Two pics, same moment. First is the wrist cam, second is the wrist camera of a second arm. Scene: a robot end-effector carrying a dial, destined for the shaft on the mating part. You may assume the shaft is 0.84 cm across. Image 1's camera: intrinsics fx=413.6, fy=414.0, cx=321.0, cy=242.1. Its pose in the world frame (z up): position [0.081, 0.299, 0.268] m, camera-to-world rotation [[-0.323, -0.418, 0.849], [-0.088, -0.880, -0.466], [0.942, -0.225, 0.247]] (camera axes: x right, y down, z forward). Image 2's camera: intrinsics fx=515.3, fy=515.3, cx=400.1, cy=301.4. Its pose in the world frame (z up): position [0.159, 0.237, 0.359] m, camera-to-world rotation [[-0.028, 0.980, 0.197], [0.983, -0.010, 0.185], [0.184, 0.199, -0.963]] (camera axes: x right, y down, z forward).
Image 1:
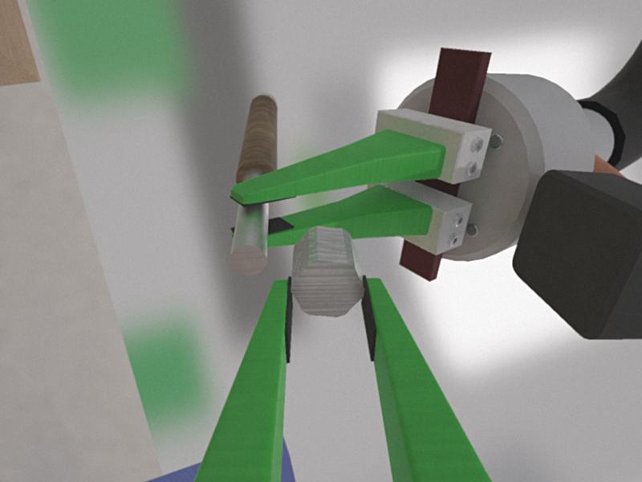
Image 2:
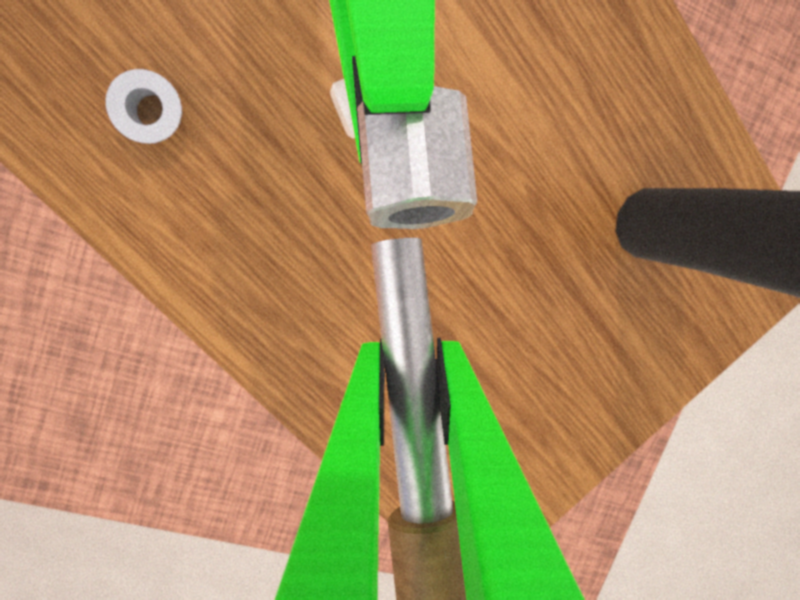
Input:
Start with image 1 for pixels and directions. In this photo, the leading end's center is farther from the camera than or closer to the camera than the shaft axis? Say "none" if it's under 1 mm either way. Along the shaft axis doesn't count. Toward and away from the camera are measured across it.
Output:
closer

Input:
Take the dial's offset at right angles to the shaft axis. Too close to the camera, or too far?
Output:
Too close.

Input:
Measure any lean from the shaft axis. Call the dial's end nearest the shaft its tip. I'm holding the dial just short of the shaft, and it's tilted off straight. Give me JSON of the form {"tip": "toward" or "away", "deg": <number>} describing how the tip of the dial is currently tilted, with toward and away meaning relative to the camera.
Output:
{"tip": "away", "deg": 2}
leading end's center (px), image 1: [325, 252]
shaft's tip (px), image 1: [248, 260]
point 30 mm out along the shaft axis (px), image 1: [238, 363]
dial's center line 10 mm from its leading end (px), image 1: [327, 278]
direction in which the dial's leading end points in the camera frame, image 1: [-0.03, -0.52, 0.85]
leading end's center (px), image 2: [421, 215]
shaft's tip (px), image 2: [396, 242]
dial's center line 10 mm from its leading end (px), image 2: [414, 141]
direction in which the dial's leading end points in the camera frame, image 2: [0.09, 0.99, -0.09]
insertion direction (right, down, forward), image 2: [0.11, 0.99, -0.03]
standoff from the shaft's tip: 0.6 mm
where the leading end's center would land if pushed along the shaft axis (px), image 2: [422, 220]
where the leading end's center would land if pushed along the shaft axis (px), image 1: [325, 251]

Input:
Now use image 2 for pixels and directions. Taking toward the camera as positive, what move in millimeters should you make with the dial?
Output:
-17.4 mm

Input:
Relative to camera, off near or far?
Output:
Near
